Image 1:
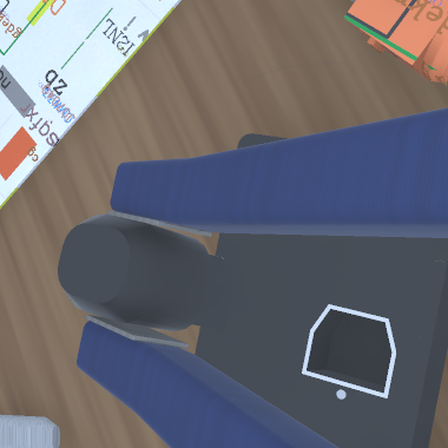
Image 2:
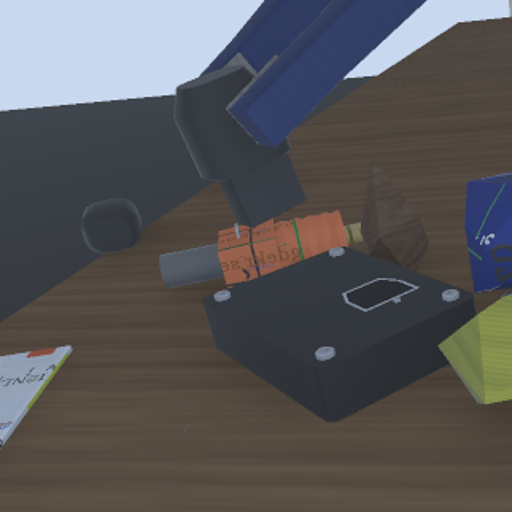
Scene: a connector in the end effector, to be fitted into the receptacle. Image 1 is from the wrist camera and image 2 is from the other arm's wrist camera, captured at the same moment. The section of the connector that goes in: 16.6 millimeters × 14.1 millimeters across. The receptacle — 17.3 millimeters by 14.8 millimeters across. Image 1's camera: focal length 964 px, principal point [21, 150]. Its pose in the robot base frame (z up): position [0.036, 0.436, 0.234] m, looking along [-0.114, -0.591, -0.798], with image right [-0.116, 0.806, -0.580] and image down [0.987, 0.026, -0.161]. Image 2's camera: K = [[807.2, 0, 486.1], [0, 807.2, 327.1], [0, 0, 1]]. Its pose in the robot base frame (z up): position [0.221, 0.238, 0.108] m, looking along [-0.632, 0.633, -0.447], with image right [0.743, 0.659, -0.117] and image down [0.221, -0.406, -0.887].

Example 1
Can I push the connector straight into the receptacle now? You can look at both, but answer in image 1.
No. Swing the connector's tail end 4.6° down in the image and 7.6° toward the camera, pivoting on its tip. Shift the connector 10.9 mm down in the image and 22.0 mm toward the camera. Then push it straight in.
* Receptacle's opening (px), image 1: [350, 348]
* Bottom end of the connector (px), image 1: [199, 287]
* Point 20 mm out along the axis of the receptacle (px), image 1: [320, 348]
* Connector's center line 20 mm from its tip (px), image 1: [143, 274]
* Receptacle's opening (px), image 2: [376, 292]
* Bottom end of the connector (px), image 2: [267, 211]
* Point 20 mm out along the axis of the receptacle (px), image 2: [363, 227]
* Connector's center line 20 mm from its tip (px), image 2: [236, 139]
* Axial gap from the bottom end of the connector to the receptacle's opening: 31.0 mm
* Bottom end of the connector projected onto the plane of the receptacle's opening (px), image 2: [294, 316]
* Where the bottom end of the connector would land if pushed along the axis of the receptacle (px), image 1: [256, 294]
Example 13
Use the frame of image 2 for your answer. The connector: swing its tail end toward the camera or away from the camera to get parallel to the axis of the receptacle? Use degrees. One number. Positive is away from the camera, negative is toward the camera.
1.1
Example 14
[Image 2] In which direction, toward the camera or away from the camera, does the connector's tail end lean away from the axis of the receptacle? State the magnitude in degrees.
1.1° toward
